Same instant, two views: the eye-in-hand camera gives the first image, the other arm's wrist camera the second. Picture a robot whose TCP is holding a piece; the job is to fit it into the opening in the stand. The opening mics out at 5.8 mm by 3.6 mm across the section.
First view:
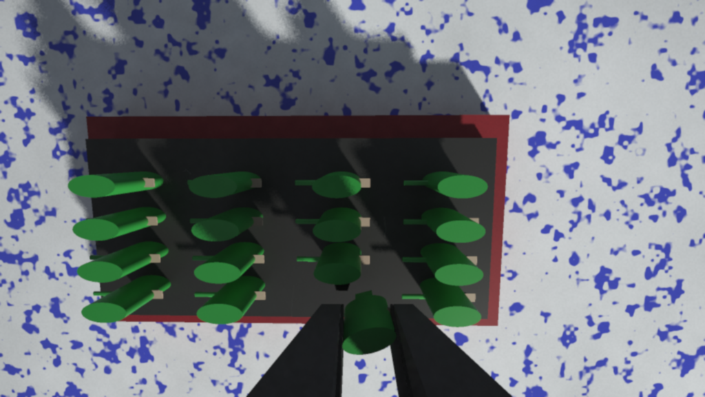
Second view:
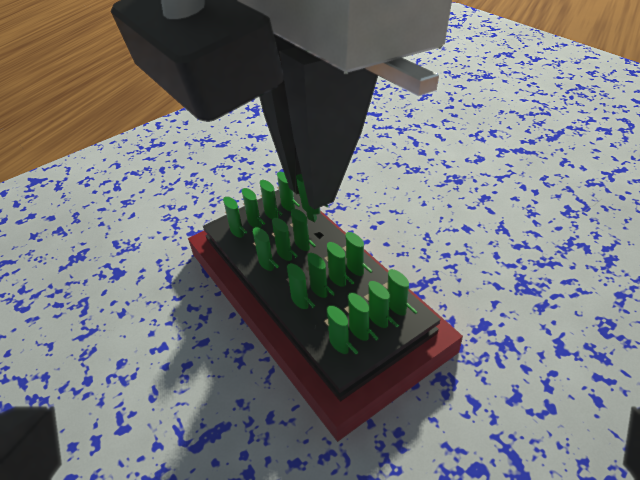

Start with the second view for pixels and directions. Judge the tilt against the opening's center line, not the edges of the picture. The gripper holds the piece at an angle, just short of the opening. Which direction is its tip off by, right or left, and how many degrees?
Right, 4 degrees
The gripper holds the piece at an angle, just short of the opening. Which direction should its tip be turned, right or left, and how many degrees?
Left, 4 degrees
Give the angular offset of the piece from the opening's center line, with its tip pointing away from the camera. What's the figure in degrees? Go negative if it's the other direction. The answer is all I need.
1
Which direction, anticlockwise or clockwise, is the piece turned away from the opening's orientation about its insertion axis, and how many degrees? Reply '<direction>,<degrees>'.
anticlockwise,14
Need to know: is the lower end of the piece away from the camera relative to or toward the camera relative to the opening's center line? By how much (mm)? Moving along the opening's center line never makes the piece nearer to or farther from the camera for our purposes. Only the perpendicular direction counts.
Away, 6.7 mm
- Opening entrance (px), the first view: (341, 285)
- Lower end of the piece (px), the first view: (364, 296)
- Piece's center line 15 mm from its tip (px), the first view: (366, 317)
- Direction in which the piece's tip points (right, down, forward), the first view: [0.00, -0.05, 1.00]
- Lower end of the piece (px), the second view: (313, 219)
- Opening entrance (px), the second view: (319, 235)
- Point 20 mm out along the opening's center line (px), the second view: (317, 206)
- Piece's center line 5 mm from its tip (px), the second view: (311, 212)
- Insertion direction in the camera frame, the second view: [0.05, 0.71, 0.70]
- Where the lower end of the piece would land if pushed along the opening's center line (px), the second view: (313, 226)
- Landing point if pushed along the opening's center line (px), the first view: (364, 289)
